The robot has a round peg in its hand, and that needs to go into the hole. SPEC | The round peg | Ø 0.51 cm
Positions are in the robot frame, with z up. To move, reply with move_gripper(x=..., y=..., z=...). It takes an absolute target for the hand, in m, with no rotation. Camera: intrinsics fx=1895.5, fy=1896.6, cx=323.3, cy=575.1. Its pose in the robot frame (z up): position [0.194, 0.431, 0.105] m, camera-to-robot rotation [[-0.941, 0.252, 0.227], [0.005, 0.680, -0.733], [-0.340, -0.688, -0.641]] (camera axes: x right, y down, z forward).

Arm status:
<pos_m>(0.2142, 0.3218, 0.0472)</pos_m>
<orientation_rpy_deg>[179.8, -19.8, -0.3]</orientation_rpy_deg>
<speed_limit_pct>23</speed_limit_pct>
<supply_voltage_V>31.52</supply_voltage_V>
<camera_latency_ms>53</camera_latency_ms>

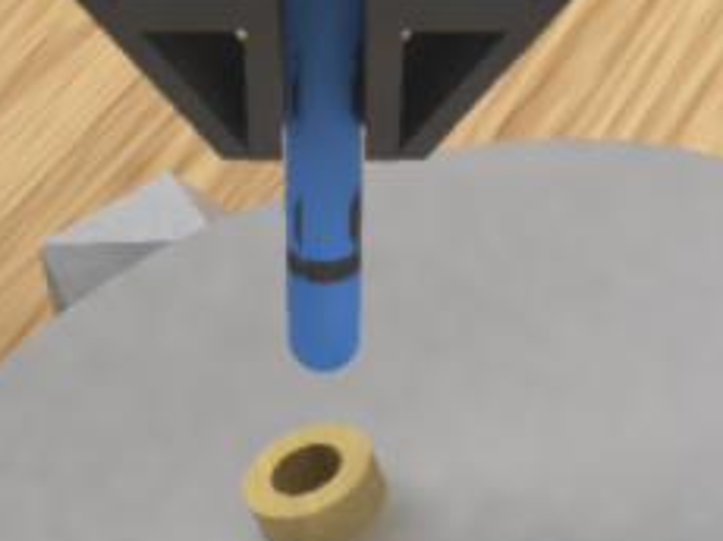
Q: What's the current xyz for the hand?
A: (0.2142, 0.3218, 0.0472)

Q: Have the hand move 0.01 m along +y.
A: move_gripper(x=0.2142, y=0.3318, z=0.0472)

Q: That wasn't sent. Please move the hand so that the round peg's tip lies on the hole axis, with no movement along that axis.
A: move_gripper(x=0.2174, y=0.3263, z=0.0472)
